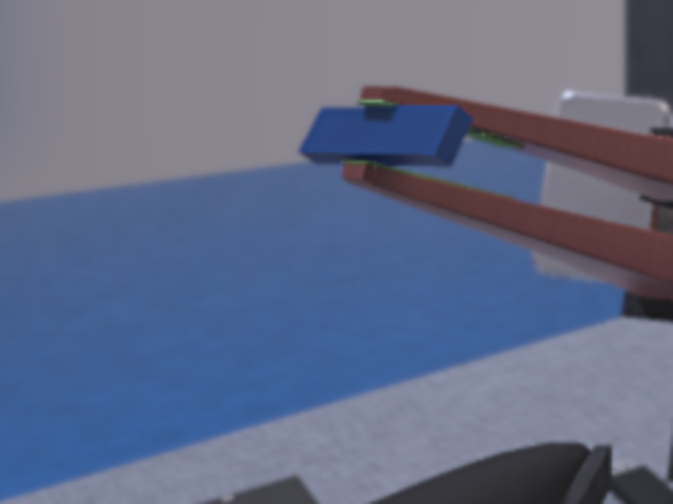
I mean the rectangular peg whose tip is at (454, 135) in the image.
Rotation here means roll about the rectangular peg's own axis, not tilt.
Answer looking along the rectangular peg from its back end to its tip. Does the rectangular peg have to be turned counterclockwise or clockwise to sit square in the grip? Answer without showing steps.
clockwise
